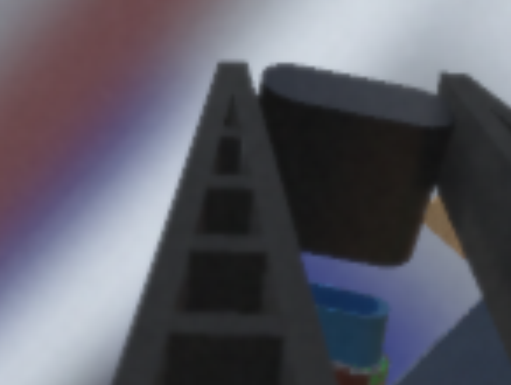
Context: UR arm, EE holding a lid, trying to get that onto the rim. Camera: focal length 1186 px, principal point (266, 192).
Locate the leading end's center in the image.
(321, 235)
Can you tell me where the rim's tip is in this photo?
(313, 293)
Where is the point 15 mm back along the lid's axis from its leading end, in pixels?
(345, 145)
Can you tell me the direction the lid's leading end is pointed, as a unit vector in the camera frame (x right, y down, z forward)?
[-0.21, 0.85, 0.49]
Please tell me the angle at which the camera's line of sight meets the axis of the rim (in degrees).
65.3
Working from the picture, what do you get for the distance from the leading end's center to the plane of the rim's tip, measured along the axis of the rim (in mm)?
9.4
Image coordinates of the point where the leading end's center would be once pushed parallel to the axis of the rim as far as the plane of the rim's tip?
(312, 293)
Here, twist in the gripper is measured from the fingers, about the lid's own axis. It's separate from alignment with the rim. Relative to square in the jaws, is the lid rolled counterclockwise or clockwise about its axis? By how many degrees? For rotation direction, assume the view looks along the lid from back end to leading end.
5.4° clockwise
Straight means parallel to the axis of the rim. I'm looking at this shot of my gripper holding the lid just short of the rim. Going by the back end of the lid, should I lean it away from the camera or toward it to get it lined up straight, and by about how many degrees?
Away from the camera, 8.7°
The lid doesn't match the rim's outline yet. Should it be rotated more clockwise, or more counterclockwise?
It should be rotated more clockwise.
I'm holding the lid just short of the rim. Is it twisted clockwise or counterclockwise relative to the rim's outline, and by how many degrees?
Counterclockwise, 17.1 degrees.
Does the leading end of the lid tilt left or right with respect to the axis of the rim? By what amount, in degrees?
6.2° left
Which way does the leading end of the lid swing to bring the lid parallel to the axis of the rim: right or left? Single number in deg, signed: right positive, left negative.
6.2
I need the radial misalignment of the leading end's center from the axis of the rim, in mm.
0.1
